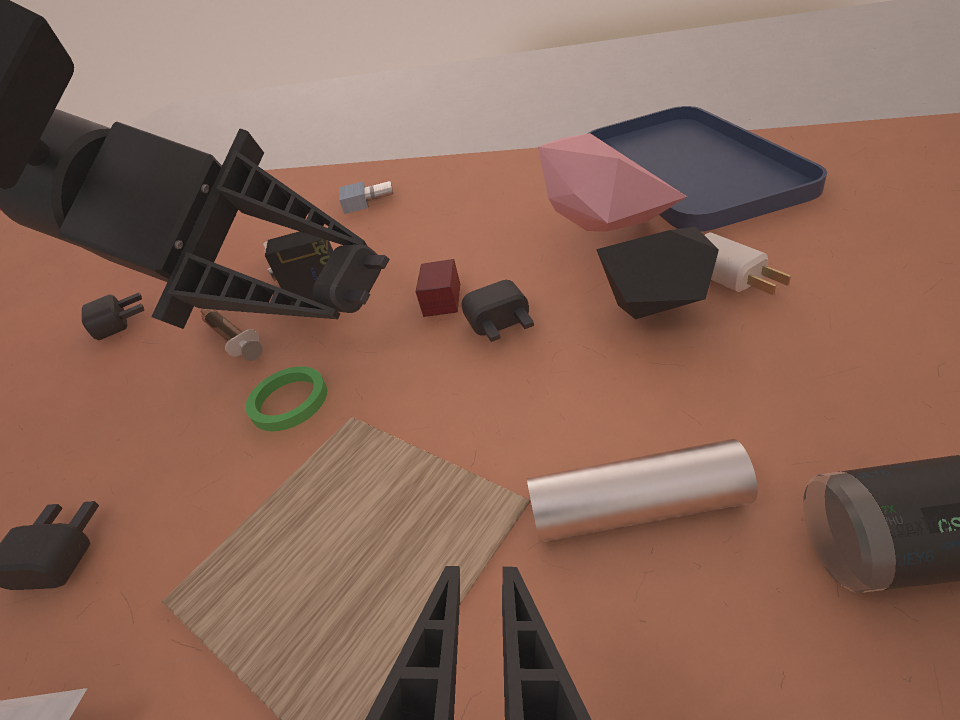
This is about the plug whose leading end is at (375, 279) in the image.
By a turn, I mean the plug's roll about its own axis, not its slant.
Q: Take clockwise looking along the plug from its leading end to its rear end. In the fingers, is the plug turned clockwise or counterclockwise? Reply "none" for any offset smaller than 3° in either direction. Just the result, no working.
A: clockwise
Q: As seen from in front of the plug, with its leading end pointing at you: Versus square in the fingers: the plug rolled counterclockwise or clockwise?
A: clockwise
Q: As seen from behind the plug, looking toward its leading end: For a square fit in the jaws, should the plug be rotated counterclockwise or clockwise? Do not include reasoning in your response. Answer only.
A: clockwise
